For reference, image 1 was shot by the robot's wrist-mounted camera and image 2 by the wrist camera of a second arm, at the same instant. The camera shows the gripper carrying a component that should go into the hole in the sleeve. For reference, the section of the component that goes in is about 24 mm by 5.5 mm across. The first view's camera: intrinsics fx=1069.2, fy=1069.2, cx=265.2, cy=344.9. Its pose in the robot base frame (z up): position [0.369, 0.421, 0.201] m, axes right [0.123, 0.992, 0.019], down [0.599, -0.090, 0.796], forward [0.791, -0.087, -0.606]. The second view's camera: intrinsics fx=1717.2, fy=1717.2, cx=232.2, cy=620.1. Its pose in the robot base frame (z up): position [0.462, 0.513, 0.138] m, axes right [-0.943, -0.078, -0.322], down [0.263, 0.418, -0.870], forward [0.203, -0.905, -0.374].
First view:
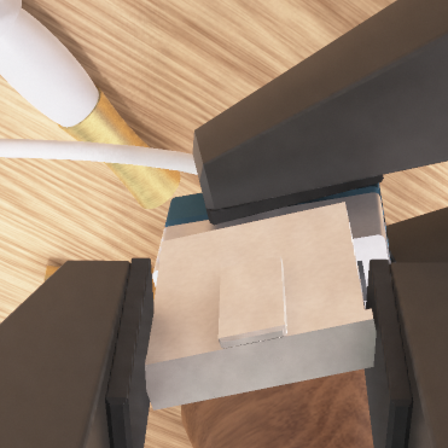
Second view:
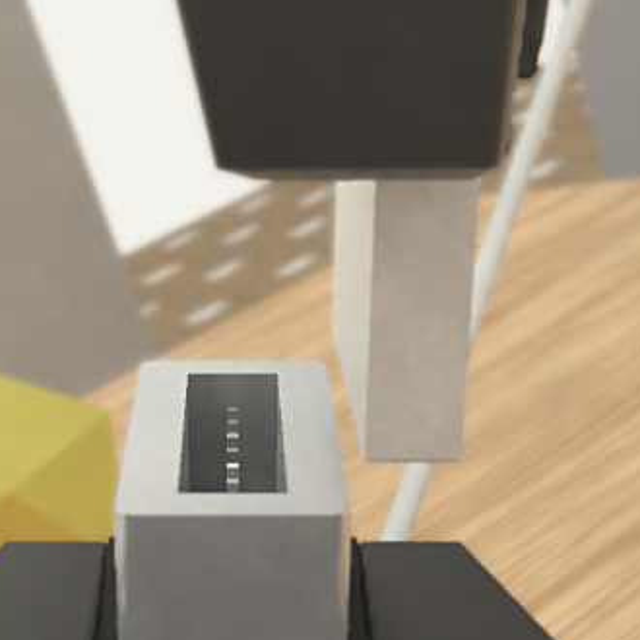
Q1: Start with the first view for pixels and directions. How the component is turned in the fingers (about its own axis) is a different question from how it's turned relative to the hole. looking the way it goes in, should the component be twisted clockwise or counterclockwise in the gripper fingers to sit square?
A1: clockwise

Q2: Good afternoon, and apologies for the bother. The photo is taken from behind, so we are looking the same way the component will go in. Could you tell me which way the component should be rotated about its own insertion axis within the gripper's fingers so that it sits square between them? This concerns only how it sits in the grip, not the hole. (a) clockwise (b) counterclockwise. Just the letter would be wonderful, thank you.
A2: a

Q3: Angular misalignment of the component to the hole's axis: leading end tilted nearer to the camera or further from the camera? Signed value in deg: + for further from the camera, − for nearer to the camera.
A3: 1

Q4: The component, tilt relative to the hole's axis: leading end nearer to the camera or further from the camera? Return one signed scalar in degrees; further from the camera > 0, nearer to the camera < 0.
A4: 1

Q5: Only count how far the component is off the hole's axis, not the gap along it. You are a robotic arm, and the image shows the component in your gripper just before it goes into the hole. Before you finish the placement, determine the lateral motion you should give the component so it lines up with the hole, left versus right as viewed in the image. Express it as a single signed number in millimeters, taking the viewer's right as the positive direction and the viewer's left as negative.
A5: +2.9 mm

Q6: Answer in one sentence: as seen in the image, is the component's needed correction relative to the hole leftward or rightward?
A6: Its needed correction is rightward.

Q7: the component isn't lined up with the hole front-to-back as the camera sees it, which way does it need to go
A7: back, away from the camera

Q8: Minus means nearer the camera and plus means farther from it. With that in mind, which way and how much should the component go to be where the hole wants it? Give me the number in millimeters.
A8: +9.4 mm

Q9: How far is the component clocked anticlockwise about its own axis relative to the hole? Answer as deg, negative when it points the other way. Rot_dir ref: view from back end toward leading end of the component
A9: 1

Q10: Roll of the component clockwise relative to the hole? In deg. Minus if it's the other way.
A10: -1

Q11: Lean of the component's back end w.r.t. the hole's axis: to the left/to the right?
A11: Right
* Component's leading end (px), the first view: [257, 239]
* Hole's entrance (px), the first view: [275, 294]
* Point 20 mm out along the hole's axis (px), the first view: [270, 381]
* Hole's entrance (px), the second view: [232, 427]
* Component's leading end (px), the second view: [389, 393]
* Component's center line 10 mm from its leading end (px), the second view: [397, 234]
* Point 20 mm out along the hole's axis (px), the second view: [232, 98]
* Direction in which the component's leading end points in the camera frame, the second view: [0.00, 0.89, 0.46]
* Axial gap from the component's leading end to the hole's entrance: 2.1 mm
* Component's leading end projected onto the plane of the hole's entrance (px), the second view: [388, 425]
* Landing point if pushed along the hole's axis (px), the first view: [258, 231]

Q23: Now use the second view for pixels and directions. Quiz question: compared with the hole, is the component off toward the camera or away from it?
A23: Away from it

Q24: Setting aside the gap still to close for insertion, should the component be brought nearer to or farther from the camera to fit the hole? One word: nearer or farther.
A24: nearer

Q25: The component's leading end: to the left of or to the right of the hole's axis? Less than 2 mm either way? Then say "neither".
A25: Right

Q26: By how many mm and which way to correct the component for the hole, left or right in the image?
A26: 9.8 mm left
